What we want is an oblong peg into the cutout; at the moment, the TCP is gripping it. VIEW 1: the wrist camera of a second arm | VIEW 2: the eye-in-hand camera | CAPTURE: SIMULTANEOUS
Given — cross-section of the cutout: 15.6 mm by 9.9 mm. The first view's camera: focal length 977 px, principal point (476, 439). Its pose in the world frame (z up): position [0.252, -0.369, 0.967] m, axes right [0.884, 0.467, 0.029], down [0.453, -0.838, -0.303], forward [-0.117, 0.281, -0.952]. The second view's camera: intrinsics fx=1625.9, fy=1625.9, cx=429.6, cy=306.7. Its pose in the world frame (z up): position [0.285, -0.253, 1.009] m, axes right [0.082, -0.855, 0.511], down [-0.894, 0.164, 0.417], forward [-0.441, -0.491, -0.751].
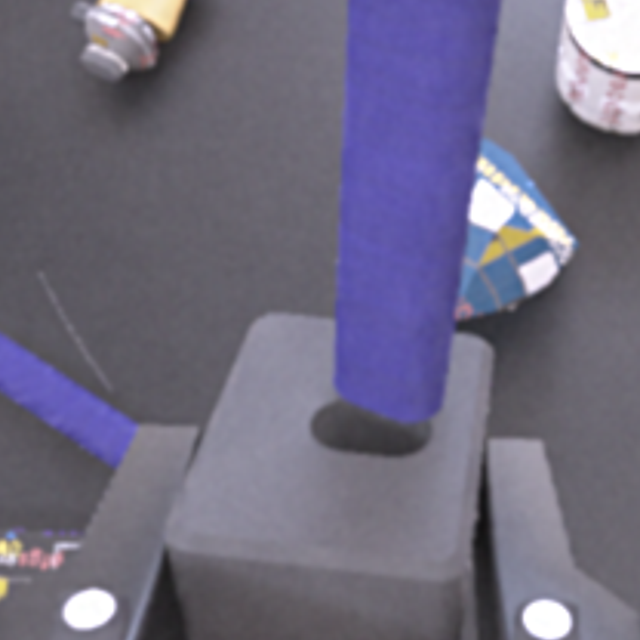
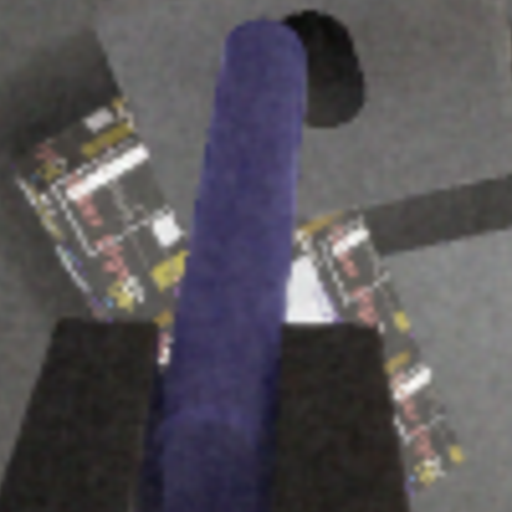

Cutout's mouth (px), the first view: (371, 427)
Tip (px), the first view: (388, 395)
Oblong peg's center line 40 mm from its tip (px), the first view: (414, 103)
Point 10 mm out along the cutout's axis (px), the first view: (371, 366)
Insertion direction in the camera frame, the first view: [-0.08, 0.73, 0.68]
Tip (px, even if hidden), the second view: (264, 76)
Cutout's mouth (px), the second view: (317, 71)
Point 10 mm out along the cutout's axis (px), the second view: (315, 115)
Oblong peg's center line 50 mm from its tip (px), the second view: (232, 320)
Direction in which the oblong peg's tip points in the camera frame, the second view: [-0.03, -0.56, 0.83]
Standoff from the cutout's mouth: 0.5 mm
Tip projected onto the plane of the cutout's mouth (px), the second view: (264, 73)
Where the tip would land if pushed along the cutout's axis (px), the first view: (388, 398)

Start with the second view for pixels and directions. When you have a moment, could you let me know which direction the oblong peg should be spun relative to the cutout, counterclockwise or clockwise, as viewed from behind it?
Counterclockwise

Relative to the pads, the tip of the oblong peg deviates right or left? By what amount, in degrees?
Right, 1.3°

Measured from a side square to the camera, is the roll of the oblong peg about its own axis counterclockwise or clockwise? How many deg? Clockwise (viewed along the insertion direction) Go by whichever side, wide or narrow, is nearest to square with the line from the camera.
Counterclockwise, 6.4°

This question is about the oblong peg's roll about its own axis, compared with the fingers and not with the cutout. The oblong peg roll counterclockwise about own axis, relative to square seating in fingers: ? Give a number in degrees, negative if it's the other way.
-0.1

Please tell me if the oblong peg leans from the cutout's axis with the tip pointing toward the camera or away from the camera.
Away

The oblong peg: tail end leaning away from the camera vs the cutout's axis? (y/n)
No

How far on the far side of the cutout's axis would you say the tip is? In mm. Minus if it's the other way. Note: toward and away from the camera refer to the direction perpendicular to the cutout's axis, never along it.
0.9

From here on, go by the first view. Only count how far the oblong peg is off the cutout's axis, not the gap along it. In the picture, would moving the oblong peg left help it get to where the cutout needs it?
Yes

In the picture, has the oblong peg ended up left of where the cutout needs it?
No

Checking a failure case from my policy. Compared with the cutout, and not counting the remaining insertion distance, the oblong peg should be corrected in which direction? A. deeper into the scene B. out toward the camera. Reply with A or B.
B

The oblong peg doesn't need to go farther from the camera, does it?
No, it doesn't.
